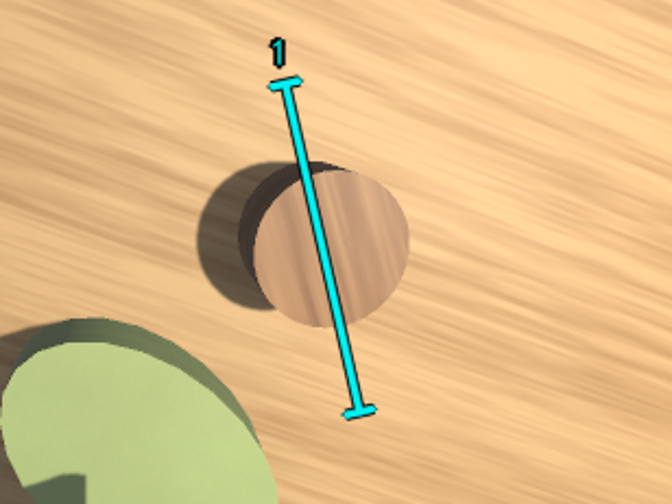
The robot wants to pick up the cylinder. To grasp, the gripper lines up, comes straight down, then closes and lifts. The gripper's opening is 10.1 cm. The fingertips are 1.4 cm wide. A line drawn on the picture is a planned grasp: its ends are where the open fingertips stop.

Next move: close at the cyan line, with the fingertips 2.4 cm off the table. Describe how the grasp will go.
It's held firmly, and lifts cleanly.
